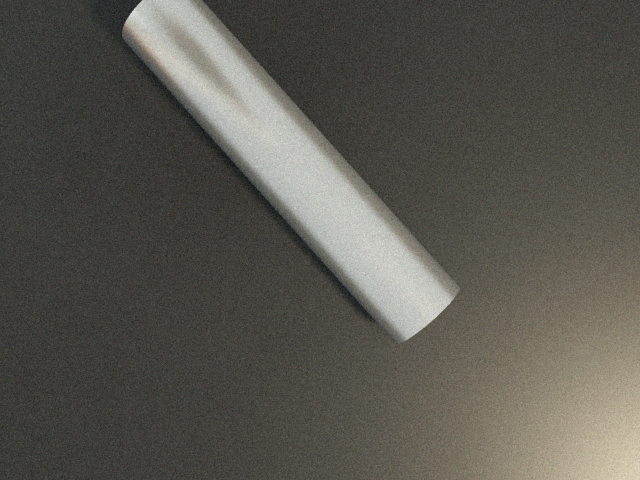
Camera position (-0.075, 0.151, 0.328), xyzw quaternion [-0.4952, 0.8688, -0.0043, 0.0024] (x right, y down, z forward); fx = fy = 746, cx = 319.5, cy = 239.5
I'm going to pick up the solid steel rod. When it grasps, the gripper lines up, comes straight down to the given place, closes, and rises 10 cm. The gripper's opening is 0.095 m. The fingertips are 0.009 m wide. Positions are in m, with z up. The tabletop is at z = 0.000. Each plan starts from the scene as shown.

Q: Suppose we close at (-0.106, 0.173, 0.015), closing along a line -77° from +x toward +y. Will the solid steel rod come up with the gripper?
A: No

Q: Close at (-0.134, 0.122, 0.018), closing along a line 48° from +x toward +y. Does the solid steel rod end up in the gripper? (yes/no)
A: no
